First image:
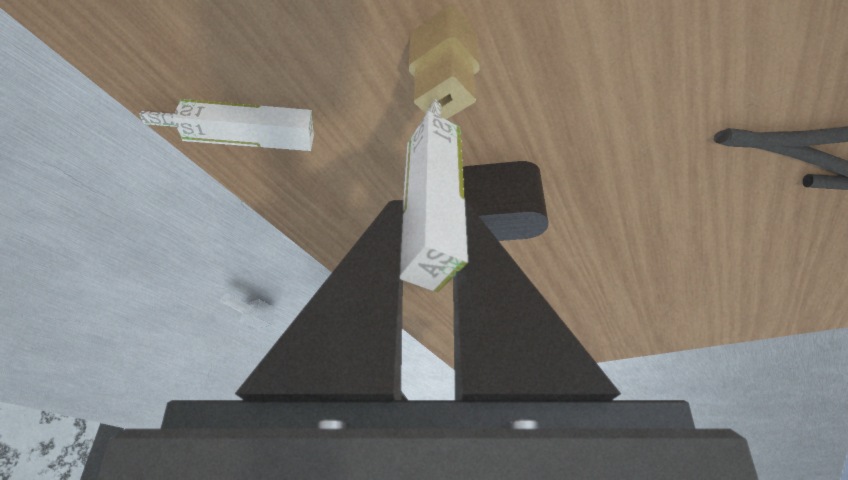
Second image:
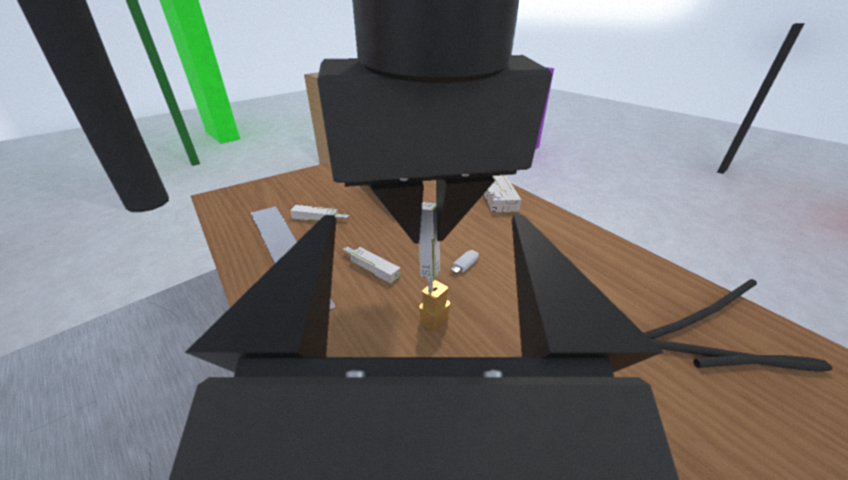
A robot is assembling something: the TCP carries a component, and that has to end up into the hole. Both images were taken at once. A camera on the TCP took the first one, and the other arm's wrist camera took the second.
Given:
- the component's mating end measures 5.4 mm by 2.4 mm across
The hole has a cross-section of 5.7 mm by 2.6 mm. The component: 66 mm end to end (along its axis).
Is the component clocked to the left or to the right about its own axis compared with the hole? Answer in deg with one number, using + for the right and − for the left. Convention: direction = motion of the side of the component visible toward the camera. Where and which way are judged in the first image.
-21

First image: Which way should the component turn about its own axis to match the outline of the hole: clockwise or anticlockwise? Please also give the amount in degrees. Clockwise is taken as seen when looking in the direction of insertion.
clockwise, 21 deg

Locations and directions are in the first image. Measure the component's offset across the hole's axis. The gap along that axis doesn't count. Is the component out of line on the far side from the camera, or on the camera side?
On the far side from the camera, 1.7 mm.

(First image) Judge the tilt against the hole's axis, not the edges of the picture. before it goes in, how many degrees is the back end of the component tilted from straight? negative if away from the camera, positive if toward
+9°

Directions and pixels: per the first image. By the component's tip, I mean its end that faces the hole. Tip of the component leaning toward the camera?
No

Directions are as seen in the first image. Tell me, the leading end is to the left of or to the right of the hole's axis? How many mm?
left, 3.4 mm

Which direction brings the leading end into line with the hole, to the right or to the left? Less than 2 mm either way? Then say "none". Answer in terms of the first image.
right

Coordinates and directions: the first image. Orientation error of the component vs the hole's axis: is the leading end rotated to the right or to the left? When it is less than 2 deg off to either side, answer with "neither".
neither

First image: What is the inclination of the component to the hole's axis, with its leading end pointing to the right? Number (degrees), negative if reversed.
0
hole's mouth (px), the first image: (444, 101)
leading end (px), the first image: (433, 107)
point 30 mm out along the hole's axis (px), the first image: (446, 175)
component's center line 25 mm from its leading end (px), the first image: (433, 156)
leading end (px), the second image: (431, 290)
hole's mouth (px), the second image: (435, 289)
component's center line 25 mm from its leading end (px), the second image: (430, 260)
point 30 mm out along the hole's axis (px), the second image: (435, 256)
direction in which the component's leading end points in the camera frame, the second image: [0.04, 0.90, 0.44]
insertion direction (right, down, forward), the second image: [0.00, 0.82, 0.58]
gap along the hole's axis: 0.6 mm
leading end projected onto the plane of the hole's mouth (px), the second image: (431, 291)
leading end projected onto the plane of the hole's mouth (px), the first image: (433, 105)

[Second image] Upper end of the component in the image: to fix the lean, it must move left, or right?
right

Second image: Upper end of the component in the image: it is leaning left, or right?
left
